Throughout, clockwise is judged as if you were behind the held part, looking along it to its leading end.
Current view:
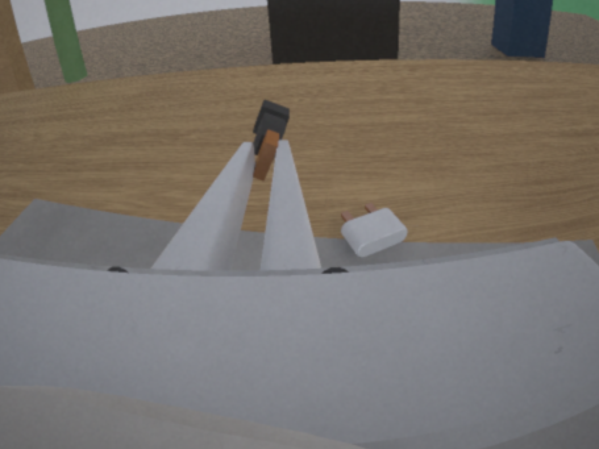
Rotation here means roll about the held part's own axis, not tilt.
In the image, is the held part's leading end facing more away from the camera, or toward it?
Away

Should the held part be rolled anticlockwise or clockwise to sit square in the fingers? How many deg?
Anticlockwise, 24°
